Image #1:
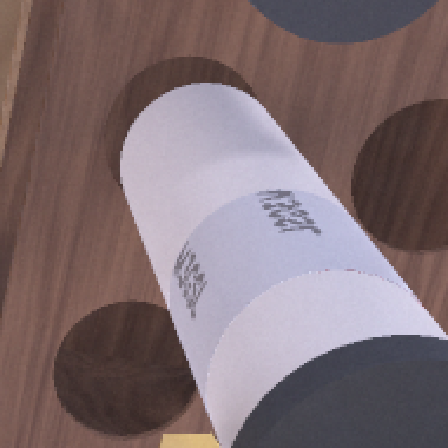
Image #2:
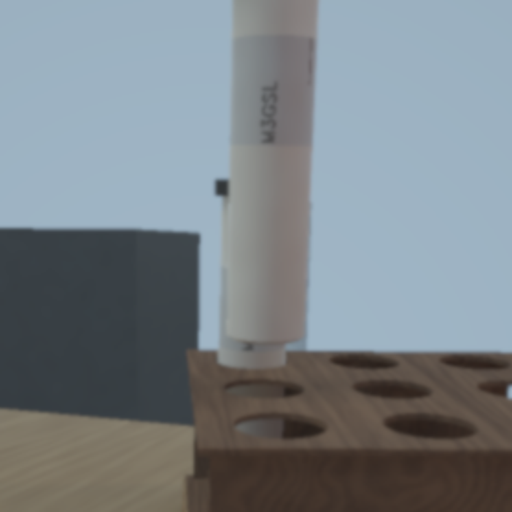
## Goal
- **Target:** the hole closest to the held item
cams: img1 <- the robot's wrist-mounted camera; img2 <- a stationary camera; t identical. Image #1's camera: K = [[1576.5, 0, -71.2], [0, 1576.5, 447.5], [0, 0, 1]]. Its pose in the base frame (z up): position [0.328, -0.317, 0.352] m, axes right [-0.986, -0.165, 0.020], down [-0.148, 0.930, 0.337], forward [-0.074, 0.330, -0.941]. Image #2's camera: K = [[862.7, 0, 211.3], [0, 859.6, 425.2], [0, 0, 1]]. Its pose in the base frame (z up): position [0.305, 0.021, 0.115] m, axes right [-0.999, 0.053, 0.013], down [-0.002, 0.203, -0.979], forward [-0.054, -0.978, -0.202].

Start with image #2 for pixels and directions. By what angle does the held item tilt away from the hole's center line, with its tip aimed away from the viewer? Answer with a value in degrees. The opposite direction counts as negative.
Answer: 1
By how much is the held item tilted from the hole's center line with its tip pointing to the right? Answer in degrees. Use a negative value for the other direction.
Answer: 0
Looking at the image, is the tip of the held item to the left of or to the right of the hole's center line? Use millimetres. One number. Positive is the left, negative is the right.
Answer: 0.2
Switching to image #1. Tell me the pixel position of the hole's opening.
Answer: (183, 136)
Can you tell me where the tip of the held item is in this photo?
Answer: (199, 161)
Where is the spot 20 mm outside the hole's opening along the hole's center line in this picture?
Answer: (202, 164)
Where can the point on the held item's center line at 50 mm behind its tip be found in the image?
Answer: (253, 255)
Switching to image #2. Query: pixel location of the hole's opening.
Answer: (264, 388)
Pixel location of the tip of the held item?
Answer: (265, 337)
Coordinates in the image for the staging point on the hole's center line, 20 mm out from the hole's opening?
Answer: (266, 333)
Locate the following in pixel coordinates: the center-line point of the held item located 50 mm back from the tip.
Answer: (269, 190)
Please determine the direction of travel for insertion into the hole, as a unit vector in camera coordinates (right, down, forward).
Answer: [-0.02, 0.96, 0.28]
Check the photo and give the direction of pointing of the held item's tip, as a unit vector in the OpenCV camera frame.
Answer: [-0.01, 0.95, 0.30]
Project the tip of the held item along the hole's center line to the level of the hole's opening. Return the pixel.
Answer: (263, 388)
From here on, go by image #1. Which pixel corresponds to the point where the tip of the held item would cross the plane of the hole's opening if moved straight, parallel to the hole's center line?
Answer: (183, 136)
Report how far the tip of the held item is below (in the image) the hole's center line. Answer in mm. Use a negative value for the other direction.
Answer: -0.1
